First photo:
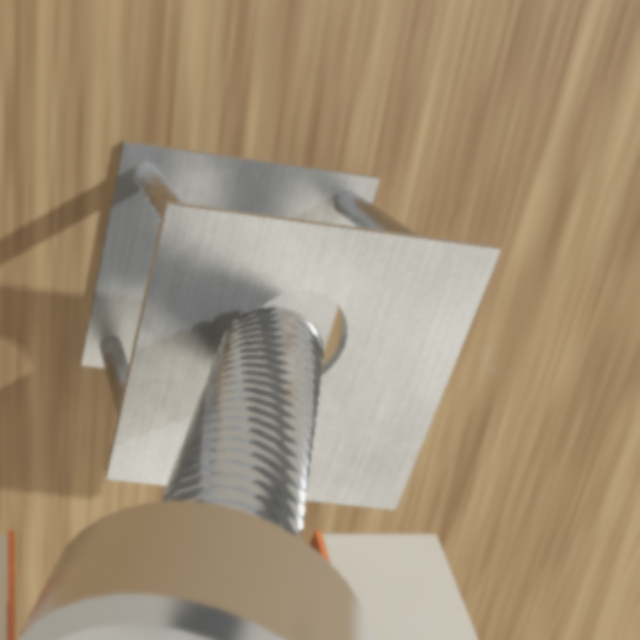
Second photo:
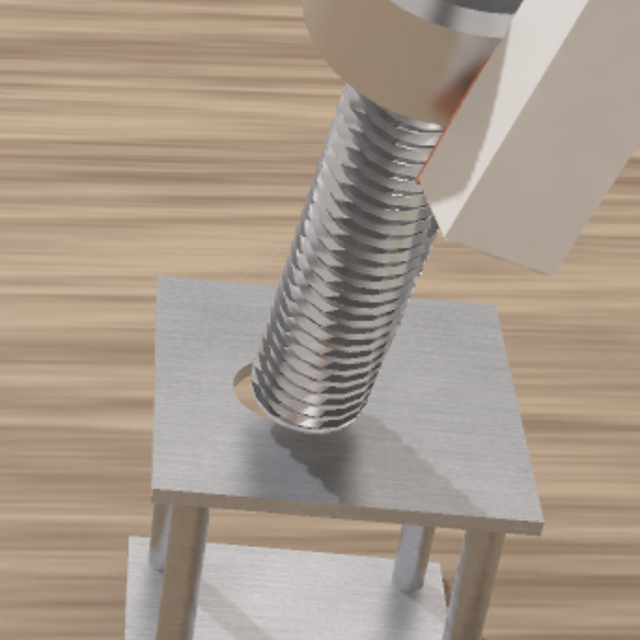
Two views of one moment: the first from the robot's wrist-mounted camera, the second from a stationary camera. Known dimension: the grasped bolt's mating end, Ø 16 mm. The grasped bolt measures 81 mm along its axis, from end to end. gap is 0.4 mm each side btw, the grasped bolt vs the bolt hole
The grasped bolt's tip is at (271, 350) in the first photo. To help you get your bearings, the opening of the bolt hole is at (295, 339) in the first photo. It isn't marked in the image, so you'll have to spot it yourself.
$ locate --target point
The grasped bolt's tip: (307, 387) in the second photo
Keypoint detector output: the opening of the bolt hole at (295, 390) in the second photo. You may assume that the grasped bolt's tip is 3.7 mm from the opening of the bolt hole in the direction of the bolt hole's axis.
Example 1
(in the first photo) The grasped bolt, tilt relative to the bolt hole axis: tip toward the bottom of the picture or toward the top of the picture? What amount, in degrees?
Up, 1°

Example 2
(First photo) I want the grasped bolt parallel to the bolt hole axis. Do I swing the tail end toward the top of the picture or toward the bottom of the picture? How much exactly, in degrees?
Up, 1°

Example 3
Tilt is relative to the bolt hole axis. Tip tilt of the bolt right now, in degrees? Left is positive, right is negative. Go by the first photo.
-22°
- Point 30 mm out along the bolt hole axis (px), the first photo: (367, 430)
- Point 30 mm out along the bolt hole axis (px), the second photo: (327, 190)
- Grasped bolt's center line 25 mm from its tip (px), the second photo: (352, 268)
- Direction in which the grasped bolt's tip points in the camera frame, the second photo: [-0.11, 0.54, 0.83]
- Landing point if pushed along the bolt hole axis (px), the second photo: (304, 411)
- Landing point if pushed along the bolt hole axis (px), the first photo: (264, 341)
